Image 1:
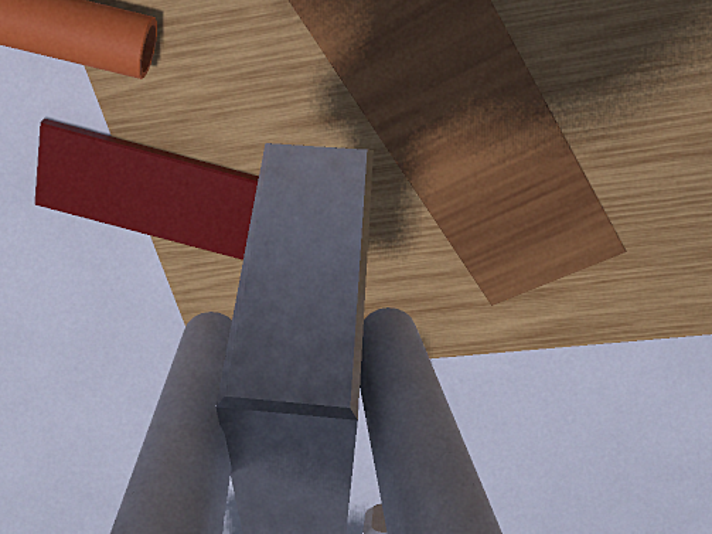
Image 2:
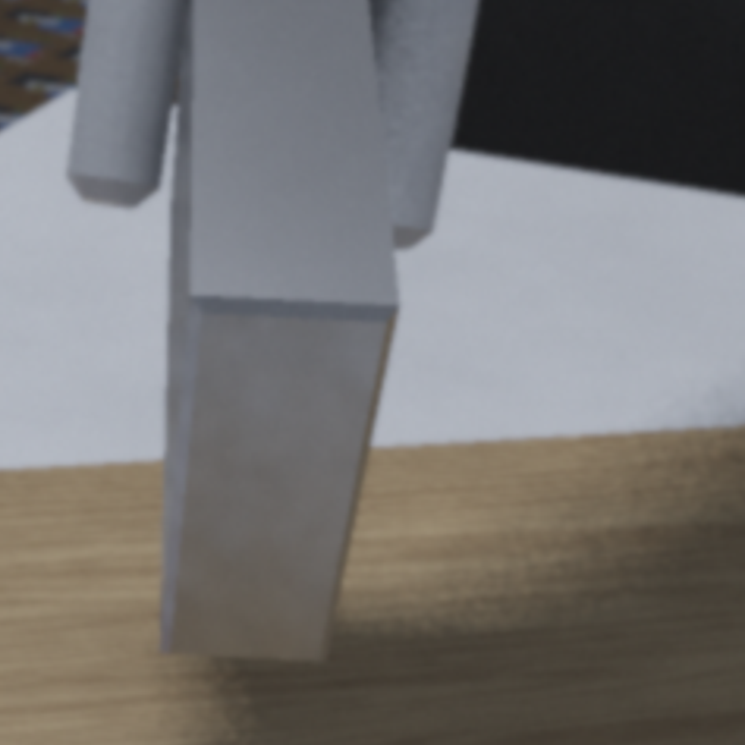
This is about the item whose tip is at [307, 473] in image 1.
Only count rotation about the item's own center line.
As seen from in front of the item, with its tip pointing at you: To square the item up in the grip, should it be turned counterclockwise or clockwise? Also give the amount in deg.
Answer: 7° clockwise

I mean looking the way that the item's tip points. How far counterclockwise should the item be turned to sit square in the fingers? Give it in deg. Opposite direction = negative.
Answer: 7

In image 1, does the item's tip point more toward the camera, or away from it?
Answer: Away
